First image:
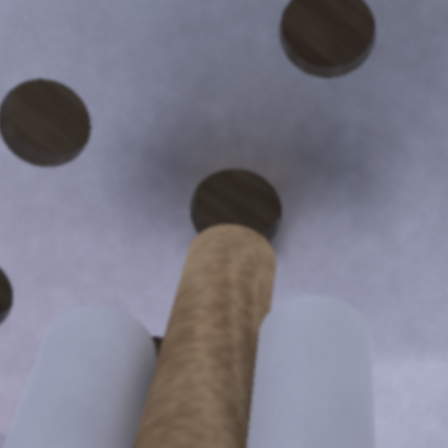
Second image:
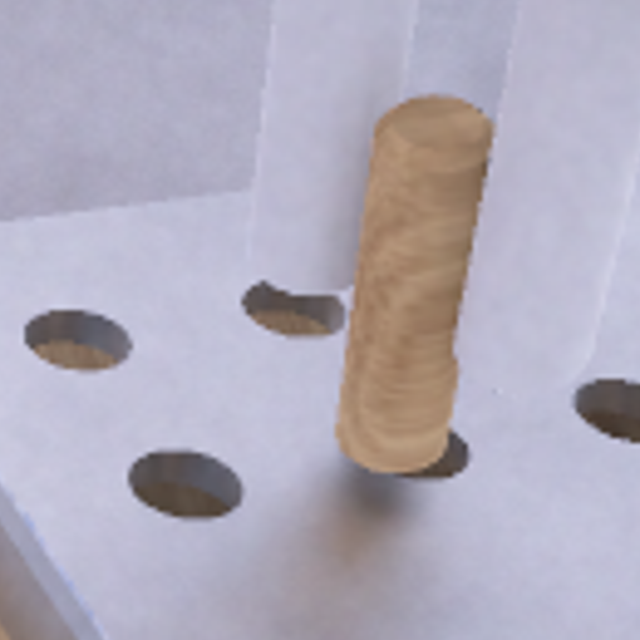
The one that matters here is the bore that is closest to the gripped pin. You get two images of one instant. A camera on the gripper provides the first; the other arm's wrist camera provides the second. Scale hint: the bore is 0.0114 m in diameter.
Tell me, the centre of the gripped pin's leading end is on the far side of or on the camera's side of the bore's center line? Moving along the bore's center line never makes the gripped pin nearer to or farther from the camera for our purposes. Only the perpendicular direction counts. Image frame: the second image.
camera's side
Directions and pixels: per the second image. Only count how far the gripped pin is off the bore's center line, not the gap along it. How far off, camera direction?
4.2 mm too close to the camera.
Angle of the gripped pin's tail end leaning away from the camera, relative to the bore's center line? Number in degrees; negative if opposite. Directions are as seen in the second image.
-8
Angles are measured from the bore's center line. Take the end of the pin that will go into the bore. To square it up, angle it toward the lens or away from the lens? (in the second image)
Toward the lens
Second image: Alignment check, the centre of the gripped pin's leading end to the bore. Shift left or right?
right
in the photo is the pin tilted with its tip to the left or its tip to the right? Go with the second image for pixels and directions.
right
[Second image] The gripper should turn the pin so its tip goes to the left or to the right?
So the tip goes to the left.
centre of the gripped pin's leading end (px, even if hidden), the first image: (233, 255)
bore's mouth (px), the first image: (236, 211)
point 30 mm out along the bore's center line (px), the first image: (199, 353)
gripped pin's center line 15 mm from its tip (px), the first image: (214, 341)
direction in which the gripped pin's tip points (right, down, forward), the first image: [0.06, -0.39, 0.92]
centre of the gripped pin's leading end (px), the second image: (389, 445)
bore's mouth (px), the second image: (413, 446)
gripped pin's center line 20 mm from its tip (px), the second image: (413, 285)
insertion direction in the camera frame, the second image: [-0.08, 0.74, 0.67]
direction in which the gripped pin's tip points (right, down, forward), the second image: [0.05, 0.67, 0.74]
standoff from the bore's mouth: 2.2 mm
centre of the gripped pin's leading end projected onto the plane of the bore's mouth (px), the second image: (384, 463)
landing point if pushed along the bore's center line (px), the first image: (235, 246)
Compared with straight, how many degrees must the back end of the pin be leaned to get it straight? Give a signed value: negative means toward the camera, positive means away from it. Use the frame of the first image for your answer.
-9°
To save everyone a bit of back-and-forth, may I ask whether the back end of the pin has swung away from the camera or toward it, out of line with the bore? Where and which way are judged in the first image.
Away
